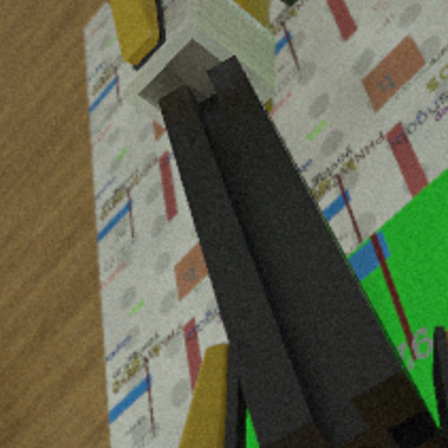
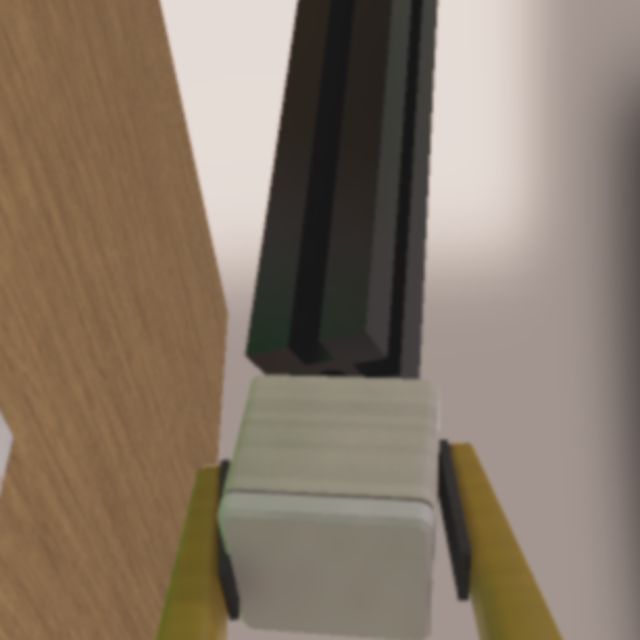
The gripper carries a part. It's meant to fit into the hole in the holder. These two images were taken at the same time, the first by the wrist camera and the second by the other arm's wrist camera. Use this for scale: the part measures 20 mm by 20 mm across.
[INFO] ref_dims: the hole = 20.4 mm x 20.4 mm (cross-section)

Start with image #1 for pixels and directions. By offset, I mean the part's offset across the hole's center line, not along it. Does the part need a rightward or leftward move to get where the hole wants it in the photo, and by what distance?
Leftward, 4.9 mm
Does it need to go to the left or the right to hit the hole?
left
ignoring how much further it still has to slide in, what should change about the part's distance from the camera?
make it farther
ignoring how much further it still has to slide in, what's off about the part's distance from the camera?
it's too close
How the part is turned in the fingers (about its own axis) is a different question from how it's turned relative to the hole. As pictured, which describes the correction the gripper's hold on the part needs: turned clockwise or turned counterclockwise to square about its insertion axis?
It needs to be turned clockwise.
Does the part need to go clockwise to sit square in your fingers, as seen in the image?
Yes
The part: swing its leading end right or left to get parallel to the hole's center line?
Right
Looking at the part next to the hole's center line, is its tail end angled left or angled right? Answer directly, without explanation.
Right
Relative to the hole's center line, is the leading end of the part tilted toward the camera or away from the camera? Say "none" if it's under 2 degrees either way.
Away
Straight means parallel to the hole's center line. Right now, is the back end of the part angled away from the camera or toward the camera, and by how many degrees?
Toward the camera, 14 degrees
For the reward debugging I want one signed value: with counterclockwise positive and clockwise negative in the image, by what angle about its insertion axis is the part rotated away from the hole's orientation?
-21°
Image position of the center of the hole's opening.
(198, 92)
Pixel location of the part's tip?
(218, 113)
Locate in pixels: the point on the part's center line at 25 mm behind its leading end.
(236, 157)
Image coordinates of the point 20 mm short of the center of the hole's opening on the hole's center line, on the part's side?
(193, 142)
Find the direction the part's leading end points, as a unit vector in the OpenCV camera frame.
[-0.23, -0.50, 0.83]
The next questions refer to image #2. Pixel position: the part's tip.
(333, 376)
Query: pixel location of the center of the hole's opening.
(348, 443)
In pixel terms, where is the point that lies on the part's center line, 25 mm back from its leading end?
(346, 245)
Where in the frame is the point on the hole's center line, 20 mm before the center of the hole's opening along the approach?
(360, 353)
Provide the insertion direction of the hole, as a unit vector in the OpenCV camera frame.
[-0.15, 0.71, -0.69]
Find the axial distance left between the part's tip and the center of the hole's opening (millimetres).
9.9 mm
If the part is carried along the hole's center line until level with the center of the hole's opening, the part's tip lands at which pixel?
(325, 423)
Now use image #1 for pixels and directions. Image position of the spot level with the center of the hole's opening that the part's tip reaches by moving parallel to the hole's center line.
(219, 89)
